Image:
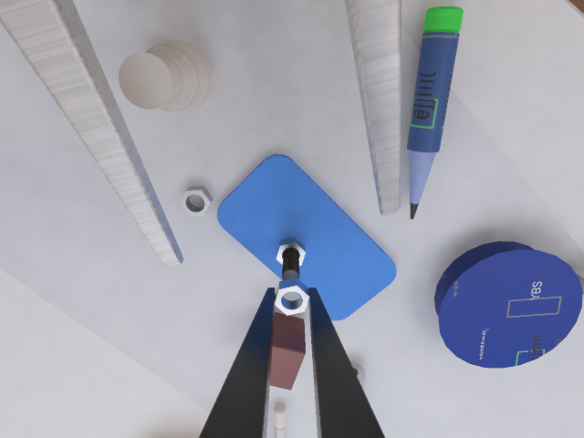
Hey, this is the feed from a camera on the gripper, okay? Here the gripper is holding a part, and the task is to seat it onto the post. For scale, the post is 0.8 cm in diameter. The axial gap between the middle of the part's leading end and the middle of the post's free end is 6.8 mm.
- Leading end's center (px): (291, 291)
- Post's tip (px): (290, 277)
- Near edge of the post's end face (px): (290, 269)
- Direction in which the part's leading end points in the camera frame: [0.00, -0.37, 0.93]
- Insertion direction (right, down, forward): [0.00, -0.37, 0.93]
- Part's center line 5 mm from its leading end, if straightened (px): (291, 298)
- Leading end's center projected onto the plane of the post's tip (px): (291, 283)
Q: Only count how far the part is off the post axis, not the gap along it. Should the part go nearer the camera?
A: Yes
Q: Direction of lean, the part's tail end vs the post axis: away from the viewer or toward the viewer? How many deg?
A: 0°
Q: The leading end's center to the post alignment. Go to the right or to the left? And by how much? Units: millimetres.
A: Left, 0.5 mm
